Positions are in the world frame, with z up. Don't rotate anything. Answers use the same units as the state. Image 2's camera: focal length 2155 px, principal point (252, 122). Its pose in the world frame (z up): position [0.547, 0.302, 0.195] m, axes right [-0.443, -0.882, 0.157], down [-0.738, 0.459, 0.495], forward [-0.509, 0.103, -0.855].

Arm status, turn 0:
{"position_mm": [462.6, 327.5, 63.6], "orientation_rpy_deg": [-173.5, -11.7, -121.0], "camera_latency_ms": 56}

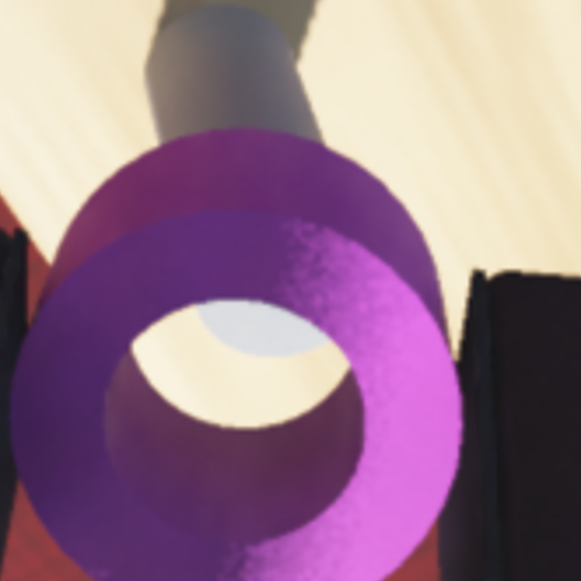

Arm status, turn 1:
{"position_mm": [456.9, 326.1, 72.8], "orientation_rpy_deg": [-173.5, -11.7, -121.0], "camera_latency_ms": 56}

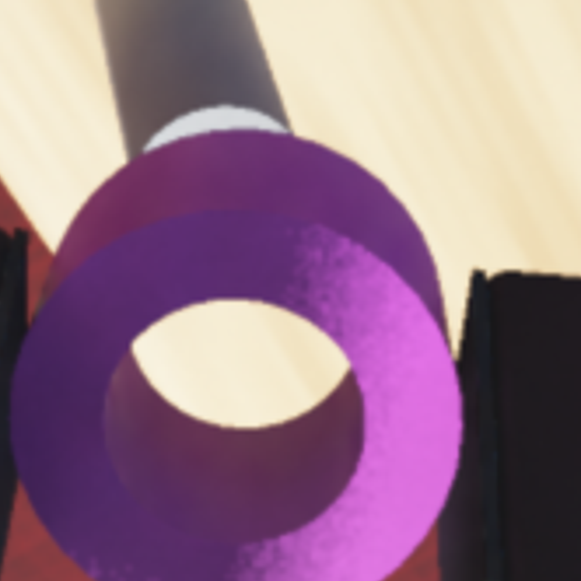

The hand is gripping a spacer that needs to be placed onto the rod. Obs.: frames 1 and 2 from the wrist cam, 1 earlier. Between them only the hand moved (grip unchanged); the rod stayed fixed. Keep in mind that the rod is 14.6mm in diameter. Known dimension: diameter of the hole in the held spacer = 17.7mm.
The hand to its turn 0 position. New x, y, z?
[462.6, 327.5, 63.6]

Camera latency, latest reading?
56 ms

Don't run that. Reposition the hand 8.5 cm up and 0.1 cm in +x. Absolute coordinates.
[457.9, 326.1, 157.8]

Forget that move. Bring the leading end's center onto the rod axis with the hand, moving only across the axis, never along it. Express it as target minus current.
[-0.5, -0.9, 0.0]
